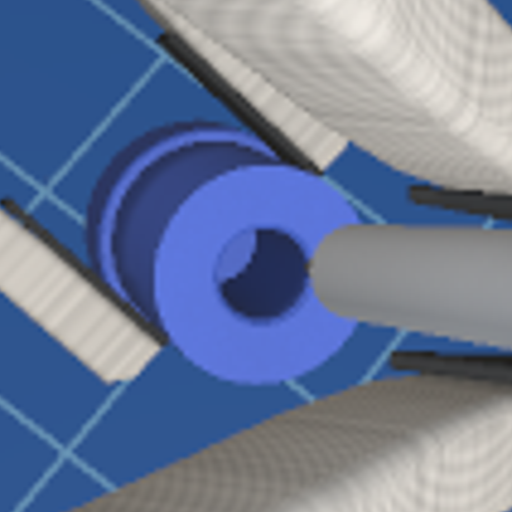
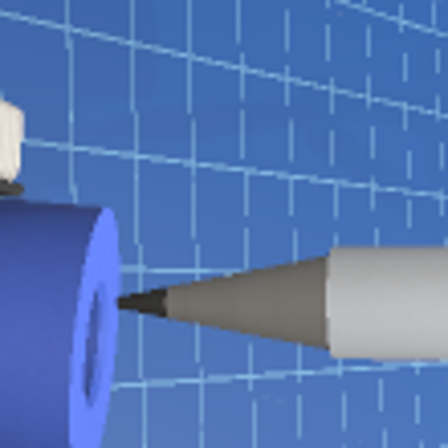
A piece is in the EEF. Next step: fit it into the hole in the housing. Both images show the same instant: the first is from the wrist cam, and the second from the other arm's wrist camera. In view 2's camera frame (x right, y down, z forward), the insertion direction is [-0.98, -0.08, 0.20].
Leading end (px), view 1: [309, 266]
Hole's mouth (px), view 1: [264, 275]
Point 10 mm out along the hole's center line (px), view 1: [286, 289]
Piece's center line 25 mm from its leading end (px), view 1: [369, 273]
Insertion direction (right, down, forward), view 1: [-0.42, -0.11, 0.90]
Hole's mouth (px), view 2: [96, 344]
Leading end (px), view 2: [116, 302]
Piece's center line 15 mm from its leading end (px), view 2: [278, 302]
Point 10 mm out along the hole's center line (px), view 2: [205, 355]
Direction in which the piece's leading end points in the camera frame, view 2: [-0.96, 0.01, 0.29]
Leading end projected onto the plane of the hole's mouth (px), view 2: [105, 301]
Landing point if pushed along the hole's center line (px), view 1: [306, 265]

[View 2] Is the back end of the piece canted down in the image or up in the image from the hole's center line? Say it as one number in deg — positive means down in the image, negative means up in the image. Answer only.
-5

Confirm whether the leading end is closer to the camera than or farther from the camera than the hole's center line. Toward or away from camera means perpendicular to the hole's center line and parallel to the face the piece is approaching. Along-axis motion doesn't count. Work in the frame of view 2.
Farther

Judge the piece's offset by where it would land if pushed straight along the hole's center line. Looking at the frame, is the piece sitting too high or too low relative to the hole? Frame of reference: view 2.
Too high

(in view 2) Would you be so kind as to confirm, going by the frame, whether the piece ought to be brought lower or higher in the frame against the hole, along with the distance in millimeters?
Lower, 4.0 mm

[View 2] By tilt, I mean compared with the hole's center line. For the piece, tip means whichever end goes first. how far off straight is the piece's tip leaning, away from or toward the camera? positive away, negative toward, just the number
+5°

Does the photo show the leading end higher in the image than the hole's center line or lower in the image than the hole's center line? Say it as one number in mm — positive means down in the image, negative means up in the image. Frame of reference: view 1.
-0.8

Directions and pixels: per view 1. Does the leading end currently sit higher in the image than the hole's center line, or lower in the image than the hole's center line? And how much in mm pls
0.8 mm higher

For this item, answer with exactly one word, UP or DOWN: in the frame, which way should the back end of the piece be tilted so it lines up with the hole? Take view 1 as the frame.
DOWN

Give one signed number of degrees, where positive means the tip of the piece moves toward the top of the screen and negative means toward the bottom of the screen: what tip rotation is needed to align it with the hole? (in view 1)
7
